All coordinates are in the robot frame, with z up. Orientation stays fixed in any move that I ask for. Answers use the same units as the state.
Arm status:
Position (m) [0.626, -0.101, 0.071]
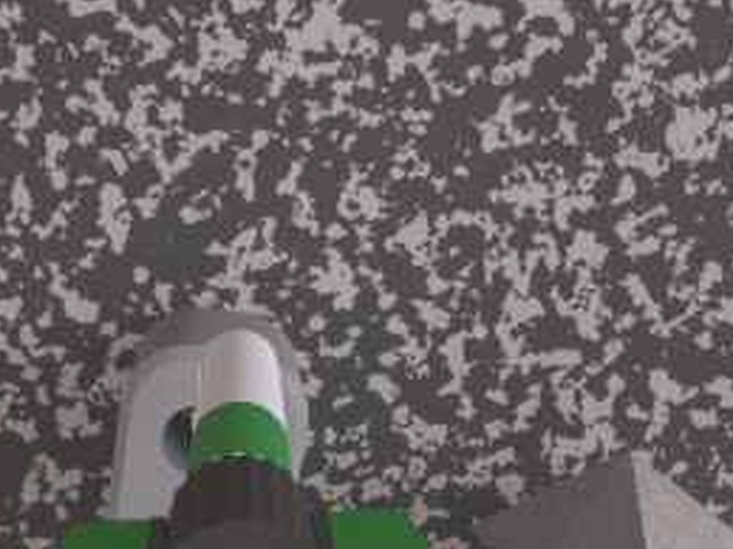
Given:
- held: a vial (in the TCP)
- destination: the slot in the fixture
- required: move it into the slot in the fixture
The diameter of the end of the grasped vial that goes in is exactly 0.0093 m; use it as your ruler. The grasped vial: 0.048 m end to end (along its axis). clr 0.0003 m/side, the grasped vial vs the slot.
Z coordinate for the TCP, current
0.071 m
